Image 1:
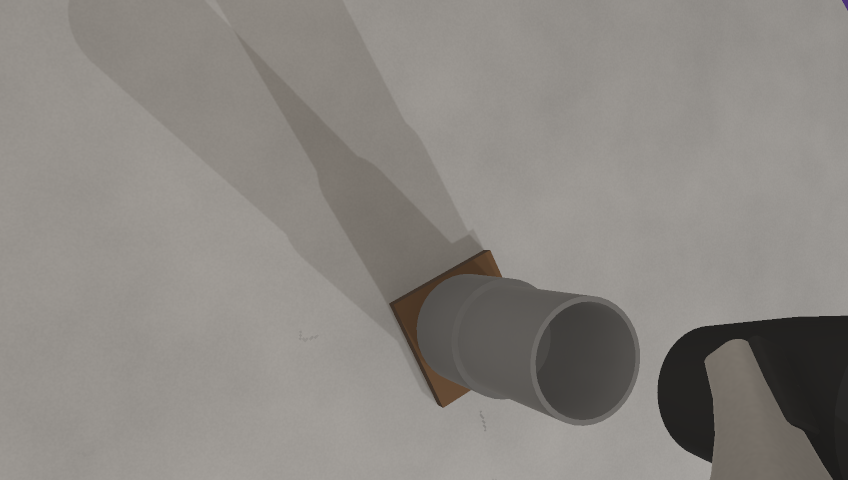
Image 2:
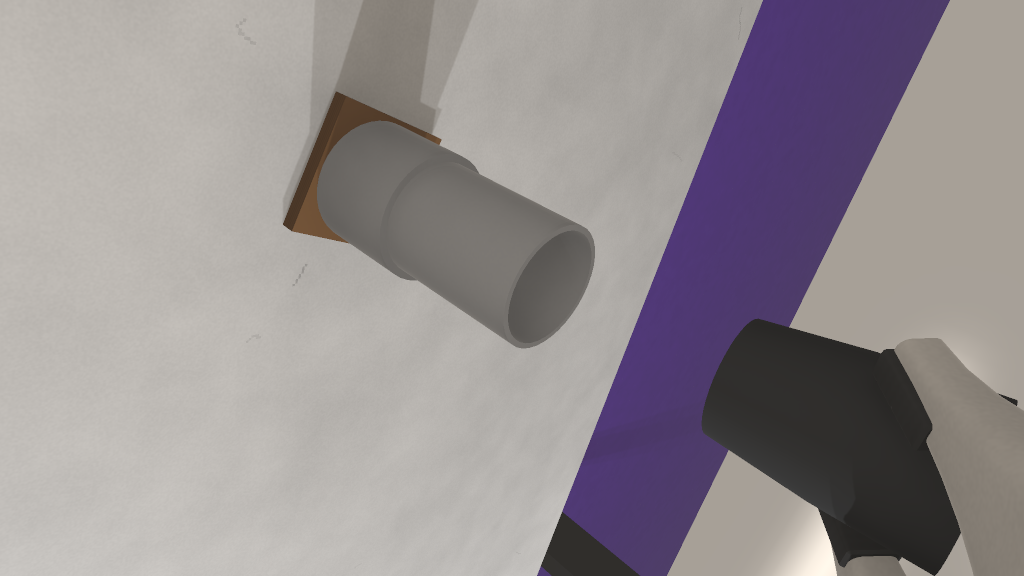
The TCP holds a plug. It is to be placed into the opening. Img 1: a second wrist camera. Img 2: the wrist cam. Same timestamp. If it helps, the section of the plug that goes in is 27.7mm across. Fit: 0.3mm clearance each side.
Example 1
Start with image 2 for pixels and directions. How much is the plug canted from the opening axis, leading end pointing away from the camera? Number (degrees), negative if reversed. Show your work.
If it were straight, the plug would be seen about 77° from end-on
It's seen about 76° from end-on
Its rear end leans 77 - 76 = 1° towards the camera, so its leading end points away from the camera
Answer: +1
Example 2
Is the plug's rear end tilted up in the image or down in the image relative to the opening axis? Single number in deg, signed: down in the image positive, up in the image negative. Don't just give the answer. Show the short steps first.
Leading end at [733, 377]
30 mm back along its center line: [909, 458]
If it were straight, that would be at [901, 473]
The difference has a component of 17.4 px up in the image
At about 6.26 px/mm, that's 17.4 / 6.26 = 2.8 mm
Its rear end leans asin(2.8 / 30) = 5° that way, so its leading end points down in the image
Answer: -5
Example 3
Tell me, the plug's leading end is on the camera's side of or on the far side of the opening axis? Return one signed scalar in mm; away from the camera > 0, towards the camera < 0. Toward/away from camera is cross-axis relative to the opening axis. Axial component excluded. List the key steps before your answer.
Image 2: leading end at [733, 377], opening at [551, 288]
Image 1: leading end at [712, 391], opening at [587, 360]
Let g be the gap along the axis, d the offset away from image 2's camera, and s the offset downward in image 2
s ≈ -2.9 mm
In image 2 it looks 37.3 mm out along the axis: 0.87 g + 0.49 d + 0.01 s = 37.3
In image 1 it looks -0.6 mm across the axis (down is positive): -0.56 d + 0.83 s = -0.6
Solving: g = 44.7 mm, d = -3.2 mm
Answer: -3.2
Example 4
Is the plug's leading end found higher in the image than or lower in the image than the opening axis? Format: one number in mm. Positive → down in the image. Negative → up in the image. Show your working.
Leading end at [733, 377], opening at [551, 288]
Gap along the axis ≈ 44.7 mm
Pushed straight in, it lands at [552, 273]
Its miss has a component of 12.9 px up in the image
Scale that way ≈ 4.48 px/mm
Offset = 12.9 / 4.48 = 2.9 mm
Answer: -2.9
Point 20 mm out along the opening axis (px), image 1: [641, 375]
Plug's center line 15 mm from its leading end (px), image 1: [777, 402]
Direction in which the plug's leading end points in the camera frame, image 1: [-0.32, 0.07, 0.94]
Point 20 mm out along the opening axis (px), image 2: [623, 330]
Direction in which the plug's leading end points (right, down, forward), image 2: [-0.75, -0.35, 0.56]
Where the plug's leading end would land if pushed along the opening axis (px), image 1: [573, 354]
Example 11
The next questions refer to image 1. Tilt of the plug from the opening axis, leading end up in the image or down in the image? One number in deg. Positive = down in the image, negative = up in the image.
+4
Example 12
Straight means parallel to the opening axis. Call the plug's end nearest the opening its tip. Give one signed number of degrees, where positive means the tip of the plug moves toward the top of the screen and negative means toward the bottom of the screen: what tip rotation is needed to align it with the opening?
4
